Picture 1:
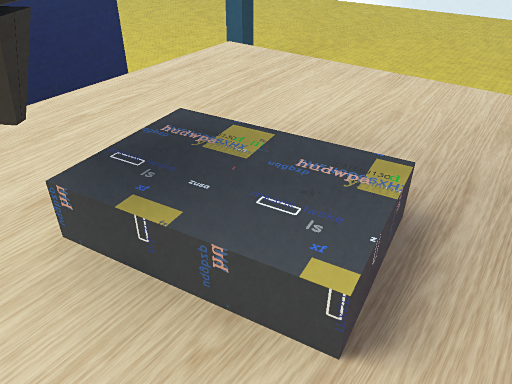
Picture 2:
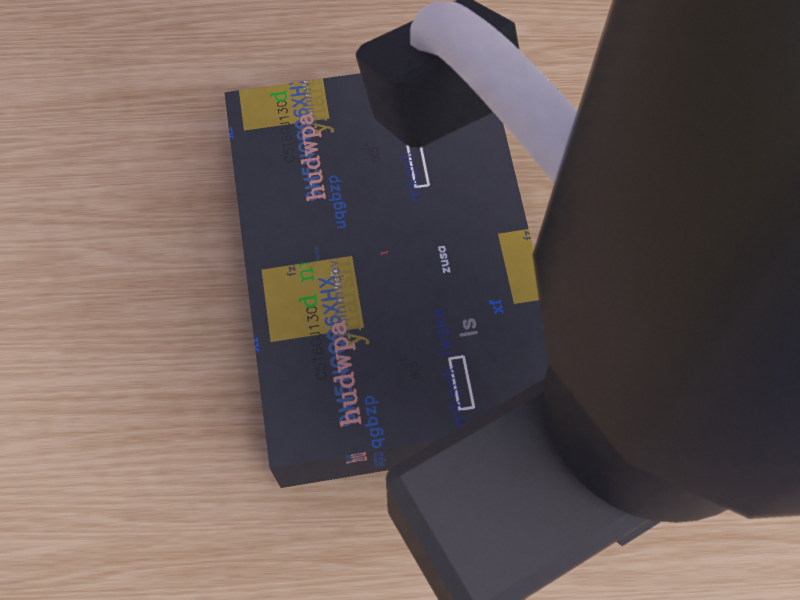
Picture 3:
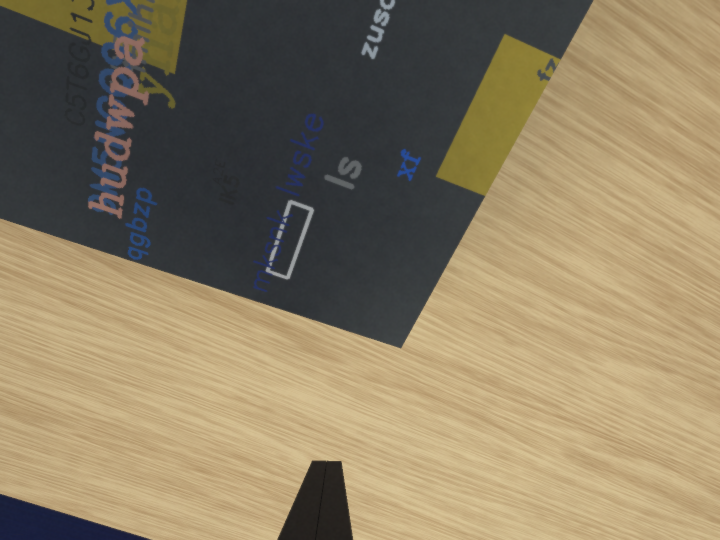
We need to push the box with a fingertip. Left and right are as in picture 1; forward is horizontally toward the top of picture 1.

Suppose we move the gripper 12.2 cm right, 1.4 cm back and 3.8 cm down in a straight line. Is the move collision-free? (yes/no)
no
